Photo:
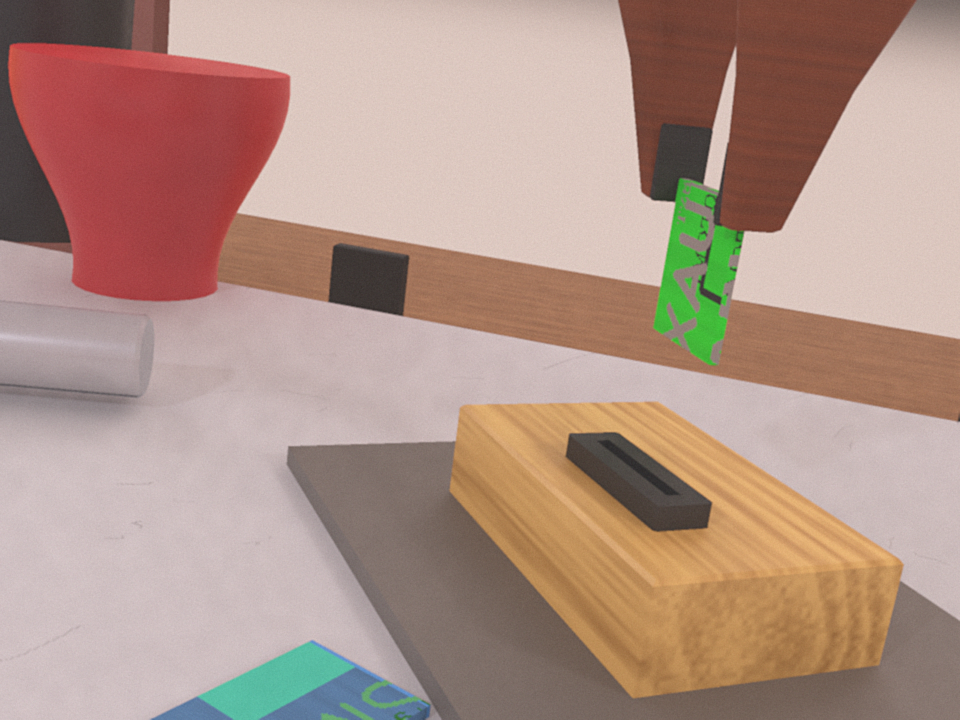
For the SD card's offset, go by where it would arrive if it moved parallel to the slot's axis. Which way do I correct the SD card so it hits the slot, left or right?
left

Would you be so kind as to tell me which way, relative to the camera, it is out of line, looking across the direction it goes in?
Away from the camera

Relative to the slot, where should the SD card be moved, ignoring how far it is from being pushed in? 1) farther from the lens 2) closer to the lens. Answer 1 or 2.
2
